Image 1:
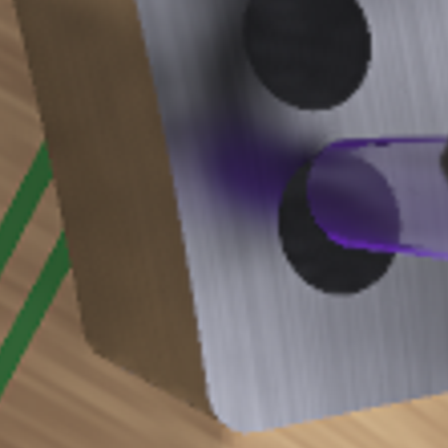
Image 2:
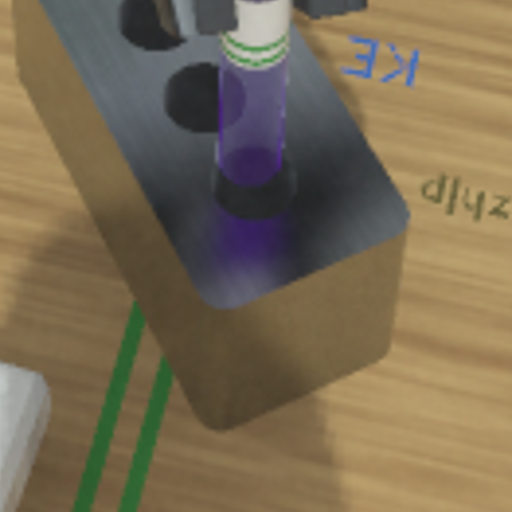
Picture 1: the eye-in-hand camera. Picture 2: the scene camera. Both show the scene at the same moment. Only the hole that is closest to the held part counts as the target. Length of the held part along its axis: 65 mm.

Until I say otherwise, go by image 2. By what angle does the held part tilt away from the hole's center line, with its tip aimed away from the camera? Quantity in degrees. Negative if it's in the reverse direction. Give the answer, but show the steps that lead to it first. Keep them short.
If it were straight, the held part would be seen about 32° from end-on
It's seen about 34° from end-on
Its rear end leans 34 - 32 = 2° further from the camera, so its tip points nearer to the camera
=> -2

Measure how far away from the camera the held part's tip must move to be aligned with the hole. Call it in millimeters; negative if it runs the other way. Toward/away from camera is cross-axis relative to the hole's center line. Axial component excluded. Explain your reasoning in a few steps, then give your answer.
Image 2: tip at [249, 161], hole at [253, 182]
Image 1: tip at [349, 192], hole at [340, 224]
Let g be the gap along the axis, d the offset away from image 2's camera, and s the offset to the right in image 2
s ≈ -0.8 mm
In image 2 it looks 3.3 mm out along the axis: 0.52 g + 0.86 d = 3.3
In image 1 it looks -3.2 mm across the axis (down is positive): -0.97 d + 0.23 s = -3.2
Solving: g = 1.2 mm, d = 3.1 mm
=> -3.1

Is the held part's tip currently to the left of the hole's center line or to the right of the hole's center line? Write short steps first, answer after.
Tip at [249, 161], hole at [253, 182]
Gap along the axis ≈ 1.4 mm
Pushed straight in, it lands at [249, 166]
Its miss has a component of 5.2 px to the left
Scale that way ≈ 6.15 px/mm
Offset = 5.2 / 6.15 = 0.8 mm
=> left
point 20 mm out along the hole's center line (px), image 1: [446, 244]
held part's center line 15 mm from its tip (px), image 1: [429, 196]
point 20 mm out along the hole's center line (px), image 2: [256, 115]
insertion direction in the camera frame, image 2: [0.00, 0.67, 0.74]
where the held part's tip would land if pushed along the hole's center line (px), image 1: [342, 192]

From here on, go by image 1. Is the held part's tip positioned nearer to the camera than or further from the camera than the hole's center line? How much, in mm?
nearer, 0.1 mm
